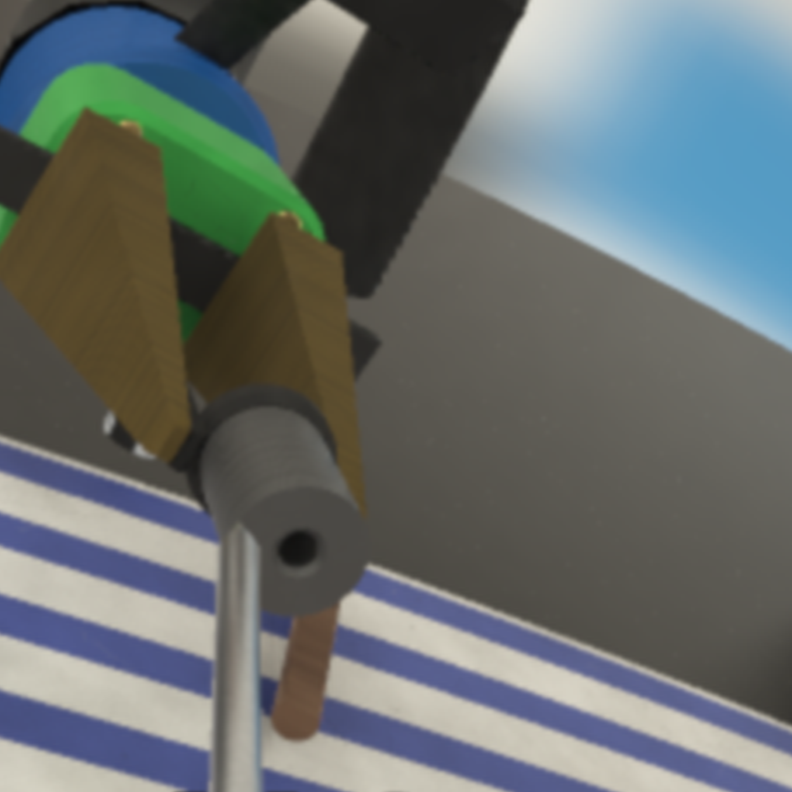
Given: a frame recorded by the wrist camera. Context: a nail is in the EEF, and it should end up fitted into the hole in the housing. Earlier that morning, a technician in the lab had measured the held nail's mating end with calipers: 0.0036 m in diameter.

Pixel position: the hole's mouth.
(299, 552)

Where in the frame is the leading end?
(238, 525)

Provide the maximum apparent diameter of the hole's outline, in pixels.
41

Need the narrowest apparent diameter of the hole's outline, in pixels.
36

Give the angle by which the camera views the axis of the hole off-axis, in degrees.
28

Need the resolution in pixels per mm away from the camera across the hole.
8.0

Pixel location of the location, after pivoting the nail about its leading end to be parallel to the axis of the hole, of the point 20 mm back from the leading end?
(276, 633)

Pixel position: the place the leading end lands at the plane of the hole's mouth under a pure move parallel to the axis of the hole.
(196, 405)

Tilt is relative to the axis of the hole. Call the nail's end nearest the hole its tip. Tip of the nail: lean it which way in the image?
Left

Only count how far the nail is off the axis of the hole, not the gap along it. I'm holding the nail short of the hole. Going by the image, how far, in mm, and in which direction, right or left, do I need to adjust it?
5 mm, right

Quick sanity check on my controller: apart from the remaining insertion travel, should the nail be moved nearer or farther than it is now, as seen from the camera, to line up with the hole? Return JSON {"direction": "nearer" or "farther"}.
{"direction": "farther"}

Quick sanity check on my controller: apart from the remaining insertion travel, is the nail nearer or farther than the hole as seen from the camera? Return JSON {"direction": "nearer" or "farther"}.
{"direction": "nearer"}

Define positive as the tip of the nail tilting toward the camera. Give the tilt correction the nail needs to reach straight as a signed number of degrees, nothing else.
3

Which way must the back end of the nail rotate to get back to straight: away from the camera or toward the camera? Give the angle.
Away from the camera, 3°
